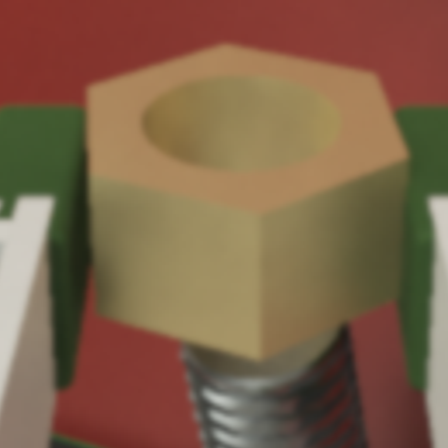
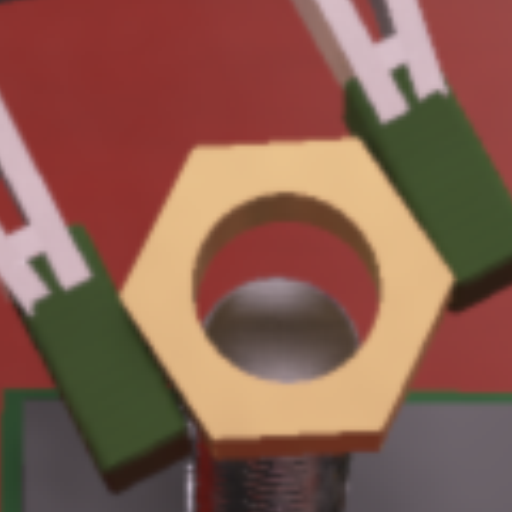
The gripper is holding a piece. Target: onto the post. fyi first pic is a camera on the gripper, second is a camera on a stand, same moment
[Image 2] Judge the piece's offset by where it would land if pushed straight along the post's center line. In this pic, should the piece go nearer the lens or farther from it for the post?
Nearer
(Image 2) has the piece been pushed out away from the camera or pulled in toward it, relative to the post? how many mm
pushed out away from the camera, 1 mm
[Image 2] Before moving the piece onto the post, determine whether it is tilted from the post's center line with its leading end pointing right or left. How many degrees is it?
Right, 1 degree
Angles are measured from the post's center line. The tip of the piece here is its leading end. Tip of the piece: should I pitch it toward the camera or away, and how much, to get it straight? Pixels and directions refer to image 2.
Toward, 13°
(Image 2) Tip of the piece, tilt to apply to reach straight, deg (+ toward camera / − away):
13°
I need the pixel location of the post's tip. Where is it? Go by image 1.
[261, 317]
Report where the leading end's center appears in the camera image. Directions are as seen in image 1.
[241, 258]
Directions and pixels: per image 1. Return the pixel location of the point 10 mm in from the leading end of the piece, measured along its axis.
[241, 157]
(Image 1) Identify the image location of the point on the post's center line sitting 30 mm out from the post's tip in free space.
[209, 51]
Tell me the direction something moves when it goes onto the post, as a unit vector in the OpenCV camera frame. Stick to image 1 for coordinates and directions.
[0.15, 0.84, 0.52]
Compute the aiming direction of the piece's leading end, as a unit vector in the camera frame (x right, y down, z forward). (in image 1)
[0.00, 0.93, 0.37]
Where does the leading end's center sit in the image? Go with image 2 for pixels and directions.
[287, 313]
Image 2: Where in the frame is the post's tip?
[279, 353]
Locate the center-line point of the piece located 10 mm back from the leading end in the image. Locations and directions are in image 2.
[286, 294]
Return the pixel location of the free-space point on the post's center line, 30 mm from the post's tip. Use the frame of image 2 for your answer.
[292, 221]
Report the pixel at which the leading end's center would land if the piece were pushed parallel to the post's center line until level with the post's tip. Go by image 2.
[284, 346]
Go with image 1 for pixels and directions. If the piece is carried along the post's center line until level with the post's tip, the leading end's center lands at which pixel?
[253, 321]
